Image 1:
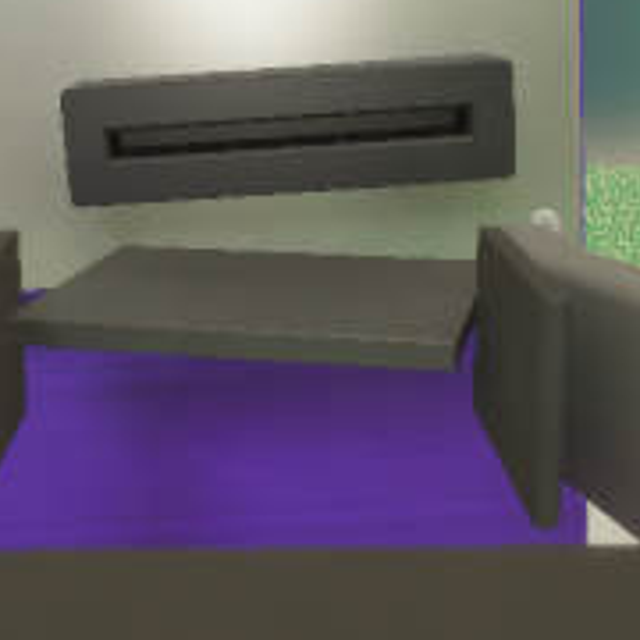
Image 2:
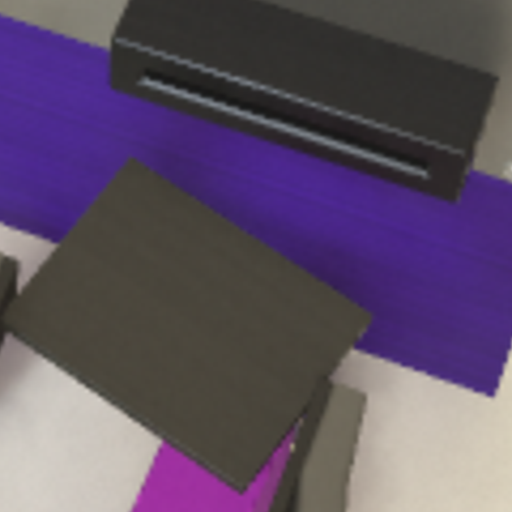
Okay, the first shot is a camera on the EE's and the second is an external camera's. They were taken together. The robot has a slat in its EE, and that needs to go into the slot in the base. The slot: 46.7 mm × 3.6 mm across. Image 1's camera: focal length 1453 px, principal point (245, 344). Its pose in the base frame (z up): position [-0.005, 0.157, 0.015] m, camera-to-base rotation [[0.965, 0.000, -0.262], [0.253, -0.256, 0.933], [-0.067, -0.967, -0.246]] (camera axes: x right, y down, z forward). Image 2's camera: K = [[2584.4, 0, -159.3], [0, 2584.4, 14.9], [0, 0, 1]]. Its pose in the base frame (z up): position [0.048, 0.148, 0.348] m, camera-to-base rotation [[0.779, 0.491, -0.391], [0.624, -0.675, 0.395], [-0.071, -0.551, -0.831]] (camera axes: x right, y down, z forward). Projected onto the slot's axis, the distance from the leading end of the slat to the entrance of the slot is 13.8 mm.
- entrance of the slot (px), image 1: (289, 134)
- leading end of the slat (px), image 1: (301, 264)
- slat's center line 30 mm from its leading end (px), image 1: (239, 327)
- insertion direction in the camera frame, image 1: [0.00, -0.25, 0.97]
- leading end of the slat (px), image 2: (249, 237)
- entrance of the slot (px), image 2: (282, 121)
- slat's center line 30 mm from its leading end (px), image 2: (141, 376)
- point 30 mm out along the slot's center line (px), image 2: (218, 278)
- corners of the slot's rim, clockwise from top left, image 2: (143, 69), (428, 163), (425, 175), (143, 81)
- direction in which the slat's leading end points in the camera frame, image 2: [0.62, -0.68, 0.38]
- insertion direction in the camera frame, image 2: [0.41, -0.78, 0.48]
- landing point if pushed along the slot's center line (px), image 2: (277, 168)
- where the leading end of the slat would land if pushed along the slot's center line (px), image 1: (297, 244)
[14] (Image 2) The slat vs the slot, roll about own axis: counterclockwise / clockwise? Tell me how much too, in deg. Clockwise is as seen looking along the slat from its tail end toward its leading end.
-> clockwise, 3 deg
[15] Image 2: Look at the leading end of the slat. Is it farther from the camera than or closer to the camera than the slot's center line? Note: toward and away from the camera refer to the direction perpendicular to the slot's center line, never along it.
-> farther
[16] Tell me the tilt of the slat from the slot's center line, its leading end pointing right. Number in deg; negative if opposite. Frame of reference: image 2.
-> +14
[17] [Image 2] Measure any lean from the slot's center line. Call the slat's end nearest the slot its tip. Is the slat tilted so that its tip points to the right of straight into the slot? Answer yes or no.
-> yes
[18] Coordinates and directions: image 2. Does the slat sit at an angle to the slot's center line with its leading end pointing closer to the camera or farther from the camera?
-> closer
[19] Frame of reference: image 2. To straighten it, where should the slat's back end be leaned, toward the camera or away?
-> It should be leaned toward the camera.
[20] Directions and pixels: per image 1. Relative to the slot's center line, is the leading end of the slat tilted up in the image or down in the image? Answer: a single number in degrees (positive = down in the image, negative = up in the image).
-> -2
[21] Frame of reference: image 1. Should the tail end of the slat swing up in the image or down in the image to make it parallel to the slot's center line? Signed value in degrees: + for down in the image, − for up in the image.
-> -2
